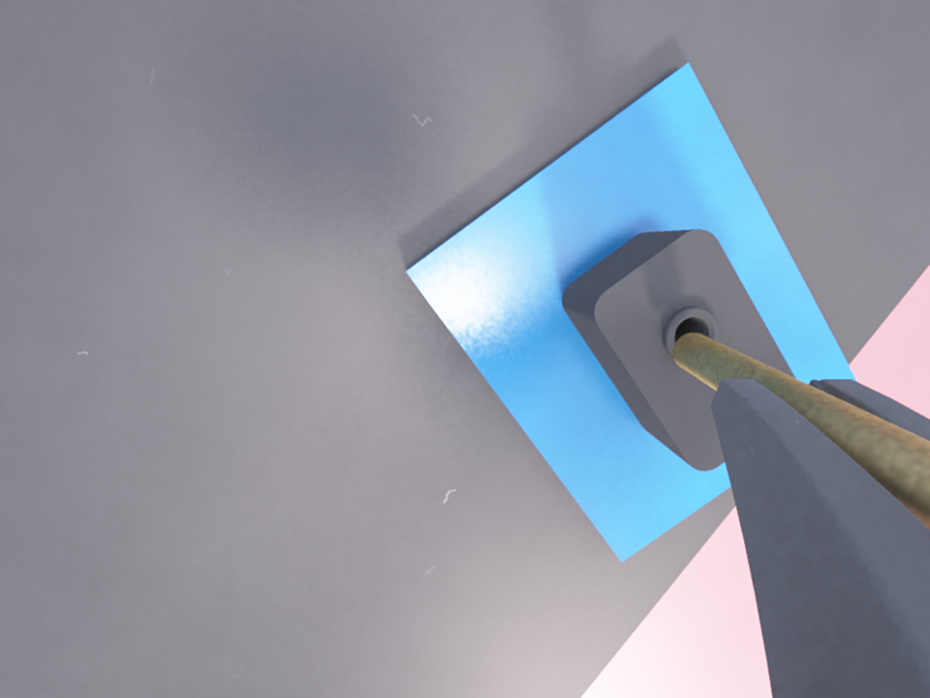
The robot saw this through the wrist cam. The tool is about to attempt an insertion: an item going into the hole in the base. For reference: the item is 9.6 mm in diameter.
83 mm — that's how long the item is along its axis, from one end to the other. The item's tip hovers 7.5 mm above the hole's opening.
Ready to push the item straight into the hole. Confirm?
Not yet. Tilt the item's rear end 4° toward the top of the picture and 5° to the far side, pivoting on its tip. Shift the item 3.9 mm toward the top of the picture and 3.5 mm to the far side. Then guide it straight in.
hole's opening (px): (693, 335)
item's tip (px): (691, 351)
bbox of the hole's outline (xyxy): [676, 317, 711, 353]
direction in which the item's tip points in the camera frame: [0.00, -0.24, 0.97]
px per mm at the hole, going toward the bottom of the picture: 3.8
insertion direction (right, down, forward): [-0.10, -0.20, 0.97]
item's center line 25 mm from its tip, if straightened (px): (757, 376)
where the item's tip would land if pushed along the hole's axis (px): (676, 345)
